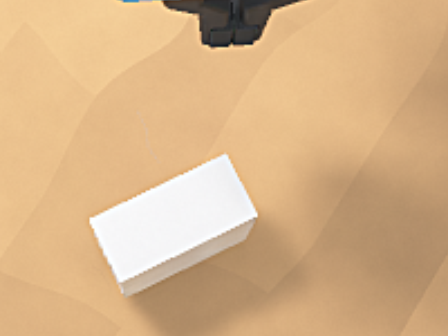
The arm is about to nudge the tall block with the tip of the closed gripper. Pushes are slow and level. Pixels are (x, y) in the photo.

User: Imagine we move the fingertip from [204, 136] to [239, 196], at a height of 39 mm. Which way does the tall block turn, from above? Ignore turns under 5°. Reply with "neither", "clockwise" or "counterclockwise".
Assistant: clockwise

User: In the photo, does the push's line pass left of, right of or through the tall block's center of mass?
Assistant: Right of it

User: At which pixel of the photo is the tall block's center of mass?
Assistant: [172, 230]

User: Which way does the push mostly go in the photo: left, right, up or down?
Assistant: down
